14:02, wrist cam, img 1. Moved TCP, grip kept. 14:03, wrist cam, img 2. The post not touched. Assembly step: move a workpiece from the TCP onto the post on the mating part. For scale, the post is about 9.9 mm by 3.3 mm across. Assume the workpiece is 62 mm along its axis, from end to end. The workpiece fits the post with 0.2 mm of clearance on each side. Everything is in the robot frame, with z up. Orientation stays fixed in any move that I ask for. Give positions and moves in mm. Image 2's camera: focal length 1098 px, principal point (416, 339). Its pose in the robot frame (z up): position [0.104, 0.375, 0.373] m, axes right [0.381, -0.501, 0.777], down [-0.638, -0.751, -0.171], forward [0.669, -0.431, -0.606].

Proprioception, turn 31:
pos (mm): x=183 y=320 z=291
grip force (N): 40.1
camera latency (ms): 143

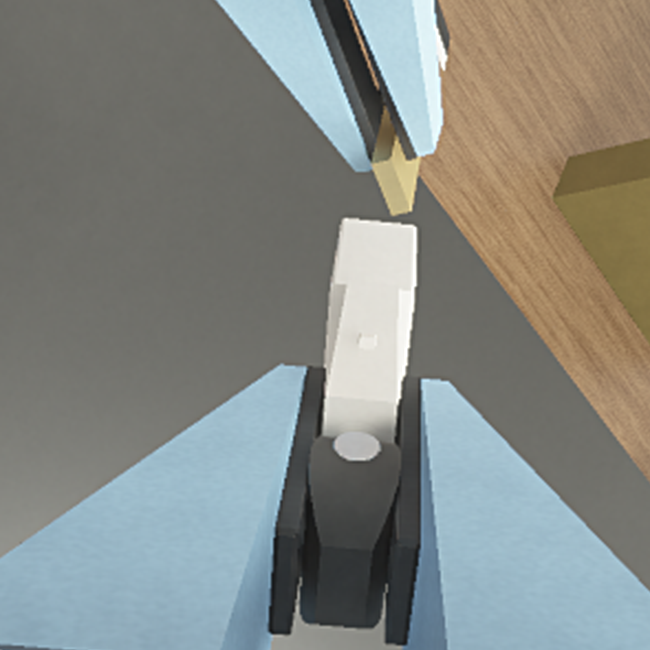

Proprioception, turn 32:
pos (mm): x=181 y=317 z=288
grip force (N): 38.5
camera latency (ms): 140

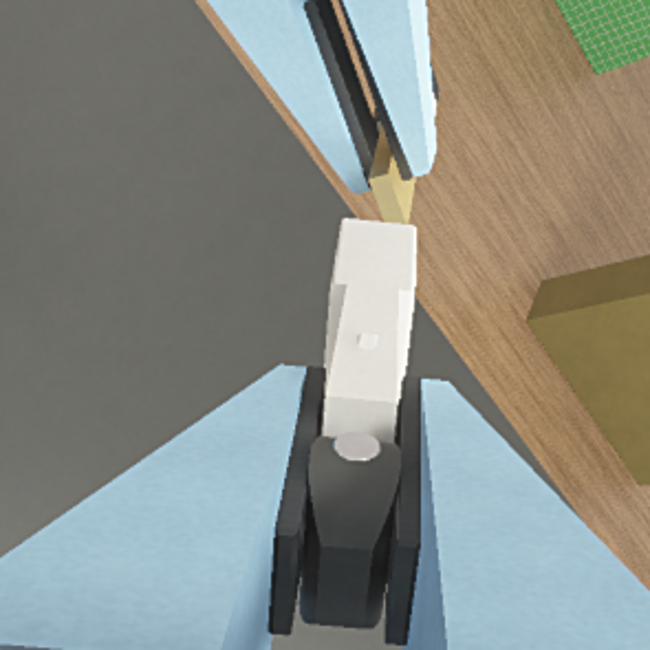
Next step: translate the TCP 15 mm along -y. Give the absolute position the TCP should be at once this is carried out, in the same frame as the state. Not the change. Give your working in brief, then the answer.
Now at x=181 y=317 z=288
Move by x=0 y=-15 z=0
x: 181 + 0 = 181
y: 317 - 15 = 302
z: 288 + 0 = 288
Final answer: x=181 y=302 z=288
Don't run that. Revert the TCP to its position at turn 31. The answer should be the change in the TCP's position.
x=2 y=3 z=3
